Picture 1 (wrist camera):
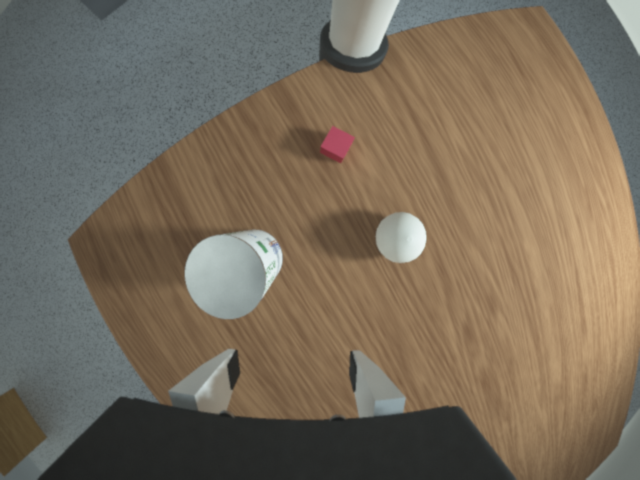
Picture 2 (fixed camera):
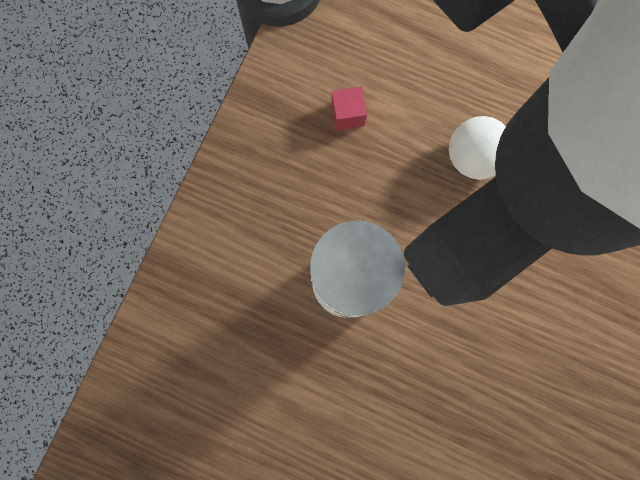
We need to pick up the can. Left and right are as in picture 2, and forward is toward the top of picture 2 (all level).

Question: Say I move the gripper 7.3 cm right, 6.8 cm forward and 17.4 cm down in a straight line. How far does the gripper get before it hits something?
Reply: All the way
